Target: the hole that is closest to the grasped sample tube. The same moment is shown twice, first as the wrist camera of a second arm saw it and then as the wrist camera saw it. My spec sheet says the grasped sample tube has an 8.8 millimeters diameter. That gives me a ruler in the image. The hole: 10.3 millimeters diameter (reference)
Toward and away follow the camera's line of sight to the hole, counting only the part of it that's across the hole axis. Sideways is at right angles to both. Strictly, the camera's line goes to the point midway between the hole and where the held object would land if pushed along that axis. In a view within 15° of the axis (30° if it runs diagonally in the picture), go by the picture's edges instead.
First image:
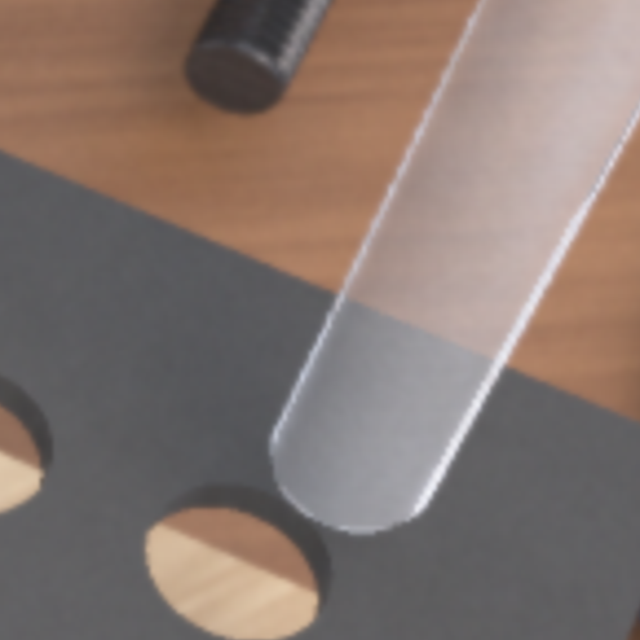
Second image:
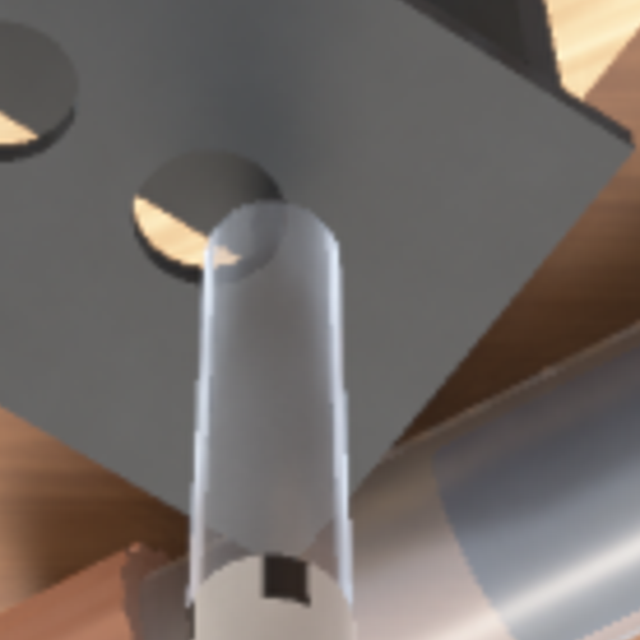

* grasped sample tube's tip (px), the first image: [347, 473]
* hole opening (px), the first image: [239, 561]
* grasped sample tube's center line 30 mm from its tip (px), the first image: [528, 118]
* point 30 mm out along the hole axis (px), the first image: [423, 259]
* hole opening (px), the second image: [209, 218]
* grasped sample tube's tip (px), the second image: [271, 257]
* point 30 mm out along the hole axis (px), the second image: [209, 455]
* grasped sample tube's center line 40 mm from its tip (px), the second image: [270, 563]
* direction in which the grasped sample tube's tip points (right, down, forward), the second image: [-0.01, -0.38, 0.93]
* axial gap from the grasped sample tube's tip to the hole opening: 7.3 mm
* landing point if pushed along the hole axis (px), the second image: [270, 204]
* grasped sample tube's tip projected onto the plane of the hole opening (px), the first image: [304, 540]
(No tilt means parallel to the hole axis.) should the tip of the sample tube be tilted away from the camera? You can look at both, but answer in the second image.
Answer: no
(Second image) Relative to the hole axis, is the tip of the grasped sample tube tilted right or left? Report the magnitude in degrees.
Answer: right, 1°
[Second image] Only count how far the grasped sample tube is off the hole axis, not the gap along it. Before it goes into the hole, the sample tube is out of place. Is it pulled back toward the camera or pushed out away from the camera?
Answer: Pulled back
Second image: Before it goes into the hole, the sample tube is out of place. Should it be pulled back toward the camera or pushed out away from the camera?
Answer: Pushed out
